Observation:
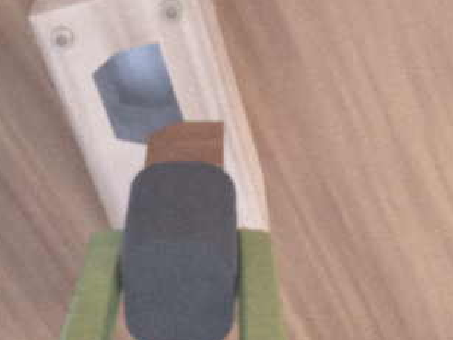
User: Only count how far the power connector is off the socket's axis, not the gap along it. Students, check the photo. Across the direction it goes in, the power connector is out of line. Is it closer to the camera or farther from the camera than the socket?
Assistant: Farther
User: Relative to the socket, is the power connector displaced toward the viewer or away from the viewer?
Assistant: Away from the viewer
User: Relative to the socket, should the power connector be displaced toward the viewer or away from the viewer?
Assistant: Toward the viewer
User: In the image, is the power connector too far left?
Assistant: No
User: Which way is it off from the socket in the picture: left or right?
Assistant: Right
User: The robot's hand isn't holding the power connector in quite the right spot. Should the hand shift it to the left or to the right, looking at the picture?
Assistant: It should shift it to the left.
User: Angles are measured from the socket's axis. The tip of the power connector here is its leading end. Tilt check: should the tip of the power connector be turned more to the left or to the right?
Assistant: left
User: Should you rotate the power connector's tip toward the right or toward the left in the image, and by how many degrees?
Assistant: Toward the left, 1.7°
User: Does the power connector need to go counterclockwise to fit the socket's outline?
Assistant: Yes
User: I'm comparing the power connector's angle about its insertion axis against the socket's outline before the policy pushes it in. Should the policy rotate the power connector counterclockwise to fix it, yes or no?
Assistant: Yes.
